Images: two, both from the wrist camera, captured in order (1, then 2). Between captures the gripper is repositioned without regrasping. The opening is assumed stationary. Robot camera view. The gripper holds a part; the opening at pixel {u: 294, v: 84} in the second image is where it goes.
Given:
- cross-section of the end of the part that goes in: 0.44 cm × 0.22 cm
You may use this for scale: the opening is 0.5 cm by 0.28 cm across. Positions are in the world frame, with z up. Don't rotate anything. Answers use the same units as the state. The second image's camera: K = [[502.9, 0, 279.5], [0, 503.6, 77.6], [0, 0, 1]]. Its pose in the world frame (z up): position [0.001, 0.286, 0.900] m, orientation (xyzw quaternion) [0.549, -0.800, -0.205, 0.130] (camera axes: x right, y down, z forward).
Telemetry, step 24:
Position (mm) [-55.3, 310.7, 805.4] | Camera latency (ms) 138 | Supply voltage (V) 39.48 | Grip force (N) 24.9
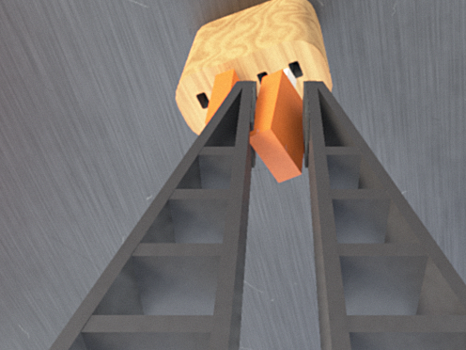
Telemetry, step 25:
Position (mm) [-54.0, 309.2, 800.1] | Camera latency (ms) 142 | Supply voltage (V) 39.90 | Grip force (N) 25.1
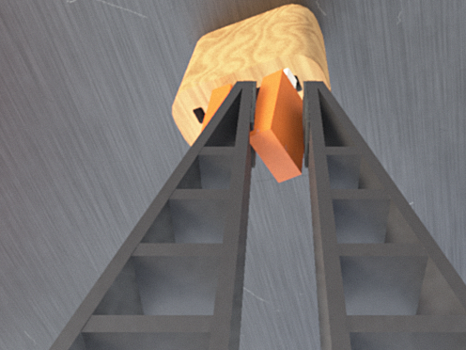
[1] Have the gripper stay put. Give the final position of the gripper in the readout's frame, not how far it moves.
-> [-54.0, 309.2, 800.1]
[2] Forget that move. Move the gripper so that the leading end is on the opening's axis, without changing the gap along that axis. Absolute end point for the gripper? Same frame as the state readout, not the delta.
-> [-58.3, 309.2, 800.1]
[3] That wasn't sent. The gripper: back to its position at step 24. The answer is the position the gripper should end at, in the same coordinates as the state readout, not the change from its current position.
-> [-55.3, 310.7, 805.4]
